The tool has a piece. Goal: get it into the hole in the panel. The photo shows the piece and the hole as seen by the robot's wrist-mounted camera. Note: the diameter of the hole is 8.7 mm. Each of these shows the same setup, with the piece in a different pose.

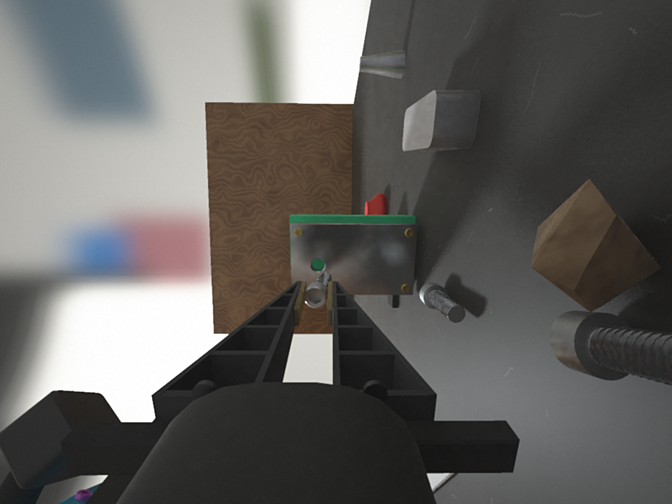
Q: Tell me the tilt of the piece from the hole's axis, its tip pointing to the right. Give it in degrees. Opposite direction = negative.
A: 9
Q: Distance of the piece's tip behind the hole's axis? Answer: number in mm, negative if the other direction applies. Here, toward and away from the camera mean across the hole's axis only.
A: 3.2
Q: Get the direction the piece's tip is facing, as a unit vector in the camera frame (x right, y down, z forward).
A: [0.15, -0.25, 0.96]
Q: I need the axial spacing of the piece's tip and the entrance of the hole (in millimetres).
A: 13.8 mm

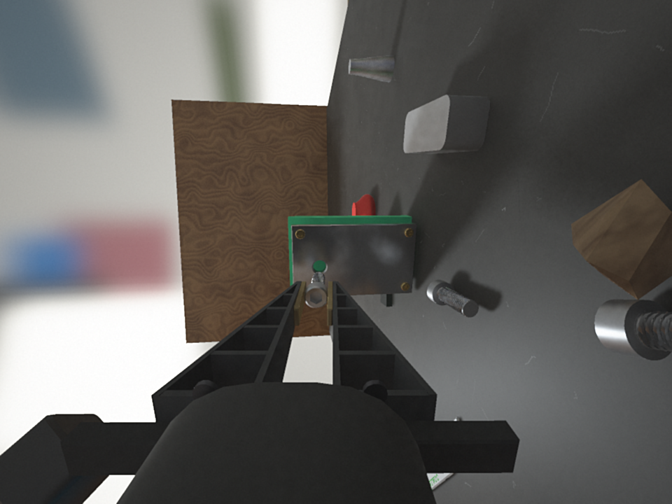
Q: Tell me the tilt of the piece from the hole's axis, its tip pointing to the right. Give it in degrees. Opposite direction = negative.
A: 6
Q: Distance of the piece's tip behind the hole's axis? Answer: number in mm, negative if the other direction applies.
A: 3.0
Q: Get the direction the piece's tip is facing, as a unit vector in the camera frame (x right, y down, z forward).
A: [-0.01, -0.24, 0.97]
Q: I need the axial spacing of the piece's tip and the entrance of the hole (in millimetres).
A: 11.9 mm

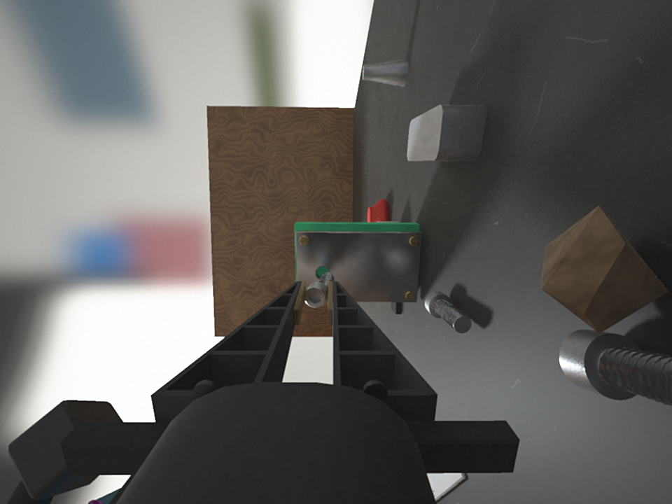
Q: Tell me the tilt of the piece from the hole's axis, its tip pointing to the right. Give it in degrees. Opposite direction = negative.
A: 12
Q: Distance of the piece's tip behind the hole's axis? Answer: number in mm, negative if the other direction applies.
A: -1.6
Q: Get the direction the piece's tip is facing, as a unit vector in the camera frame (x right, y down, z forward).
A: [0.20, -0.24, 0.95]
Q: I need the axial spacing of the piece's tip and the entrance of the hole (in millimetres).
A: 14.1 mm
